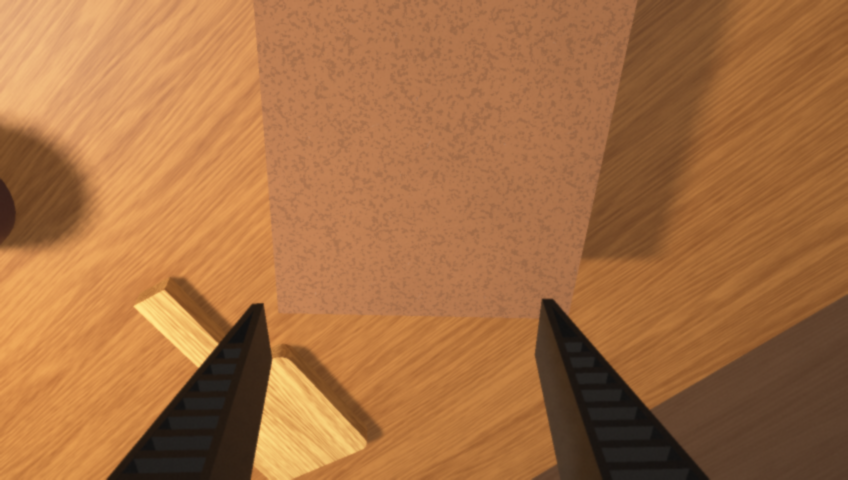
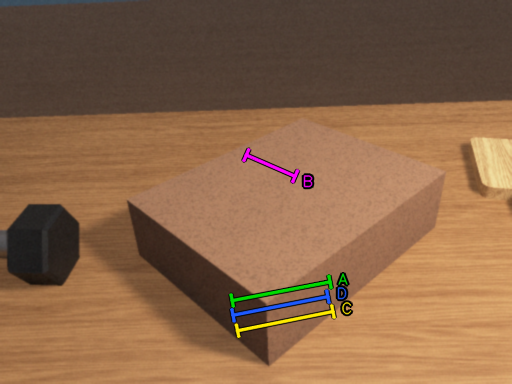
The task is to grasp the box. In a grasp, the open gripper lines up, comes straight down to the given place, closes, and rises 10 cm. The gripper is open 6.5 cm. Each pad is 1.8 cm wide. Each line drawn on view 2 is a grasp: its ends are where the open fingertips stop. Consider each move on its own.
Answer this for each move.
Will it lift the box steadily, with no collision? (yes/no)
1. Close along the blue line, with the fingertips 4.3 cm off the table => no
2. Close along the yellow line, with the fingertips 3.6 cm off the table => no
